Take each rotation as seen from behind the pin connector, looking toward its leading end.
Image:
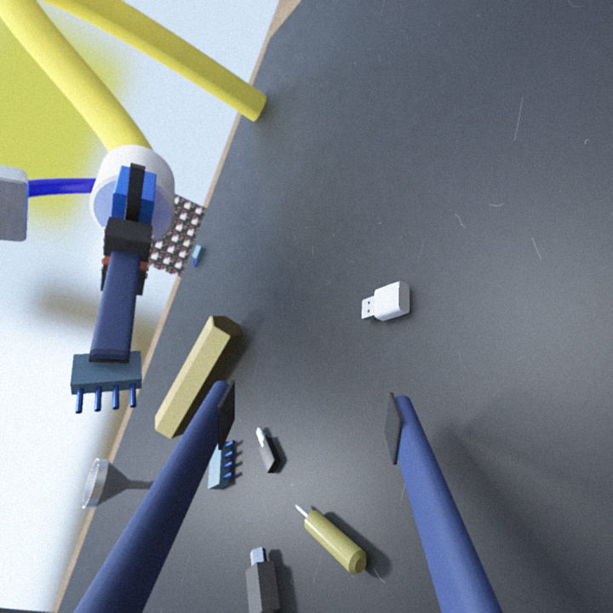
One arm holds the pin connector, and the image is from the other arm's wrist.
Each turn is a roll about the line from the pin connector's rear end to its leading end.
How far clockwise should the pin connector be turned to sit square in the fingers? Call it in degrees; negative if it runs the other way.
-4
